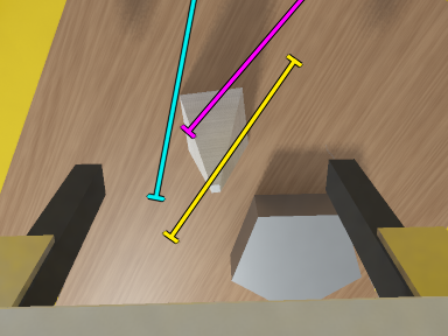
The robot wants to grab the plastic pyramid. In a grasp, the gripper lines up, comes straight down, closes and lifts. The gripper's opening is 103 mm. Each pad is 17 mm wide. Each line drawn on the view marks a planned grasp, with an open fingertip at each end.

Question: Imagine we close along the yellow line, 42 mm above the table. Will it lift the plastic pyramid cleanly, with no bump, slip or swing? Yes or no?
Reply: Yes
